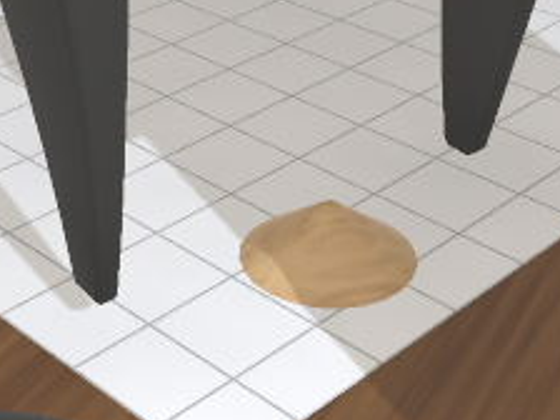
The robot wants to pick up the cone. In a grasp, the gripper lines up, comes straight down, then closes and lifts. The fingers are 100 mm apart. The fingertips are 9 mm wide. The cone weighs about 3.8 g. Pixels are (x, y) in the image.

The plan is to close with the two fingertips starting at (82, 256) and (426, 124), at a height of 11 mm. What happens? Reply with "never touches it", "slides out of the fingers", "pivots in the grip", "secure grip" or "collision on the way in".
never touches it
